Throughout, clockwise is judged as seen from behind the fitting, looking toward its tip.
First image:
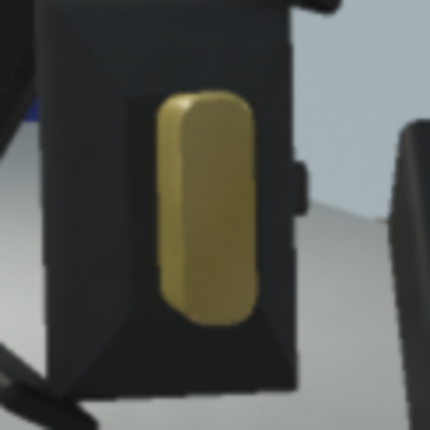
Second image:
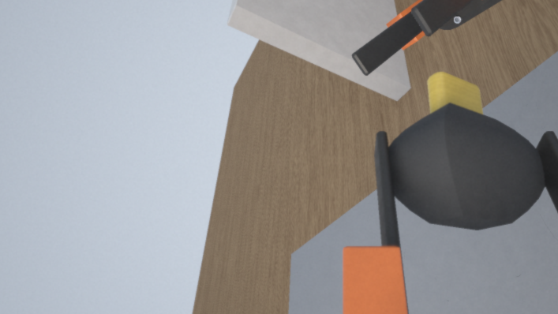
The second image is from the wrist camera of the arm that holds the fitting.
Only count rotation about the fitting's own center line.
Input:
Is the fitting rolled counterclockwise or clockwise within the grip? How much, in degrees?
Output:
clockwise, 31 degrees
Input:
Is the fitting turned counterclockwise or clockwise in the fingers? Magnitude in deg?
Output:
clockwise, 31 degrees
